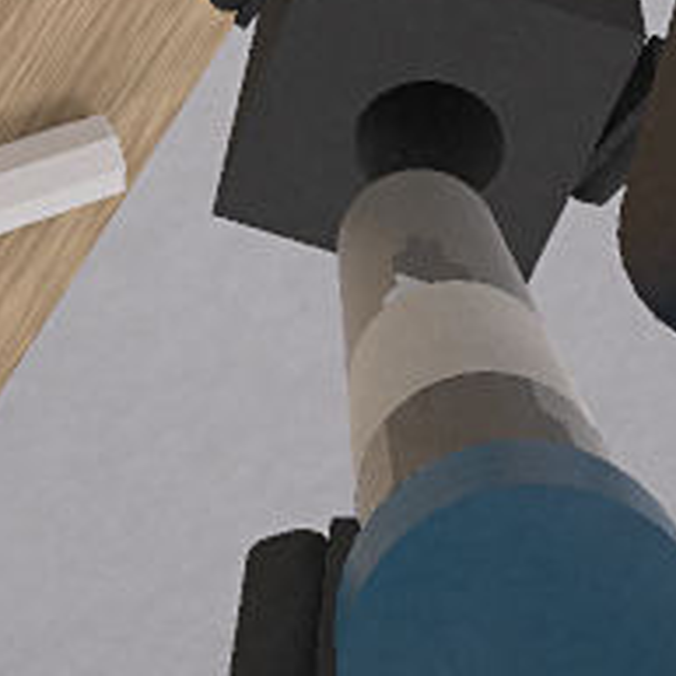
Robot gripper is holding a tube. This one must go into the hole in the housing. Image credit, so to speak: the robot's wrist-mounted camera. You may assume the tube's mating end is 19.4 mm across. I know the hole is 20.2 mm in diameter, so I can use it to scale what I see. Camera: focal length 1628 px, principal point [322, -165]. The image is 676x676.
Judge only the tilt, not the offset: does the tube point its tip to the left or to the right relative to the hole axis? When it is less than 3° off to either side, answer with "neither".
Left
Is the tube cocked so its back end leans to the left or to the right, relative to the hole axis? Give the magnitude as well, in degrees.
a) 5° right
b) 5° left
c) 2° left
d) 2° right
a
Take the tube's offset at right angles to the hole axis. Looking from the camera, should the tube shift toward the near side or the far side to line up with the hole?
Far side
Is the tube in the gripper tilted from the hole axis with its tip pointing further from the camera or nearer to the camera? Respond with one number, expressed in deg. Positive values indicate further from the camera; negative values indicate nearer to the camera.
+25
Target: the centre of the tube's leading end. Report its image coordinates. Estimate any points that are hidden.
[418, 248]
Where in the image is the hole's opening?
[428, 144]
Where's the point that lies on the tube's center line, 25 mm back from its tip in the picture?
[434, 310]
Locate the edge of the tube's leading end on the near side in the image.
[418, 175]
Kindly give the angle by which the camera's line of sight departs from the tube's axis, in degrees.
15
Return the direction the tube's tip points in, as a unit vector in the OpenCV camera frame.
[-0.01, 0.00, 1.00]
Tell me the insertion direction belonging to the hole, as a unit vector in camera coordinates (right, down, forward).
[0.08, -0.42, 0.91]
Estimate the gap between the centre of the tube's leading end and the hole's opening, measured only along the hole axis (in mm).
23.6
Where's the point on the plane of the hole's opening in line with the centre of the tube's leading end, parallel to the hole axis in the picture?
[423, 133]
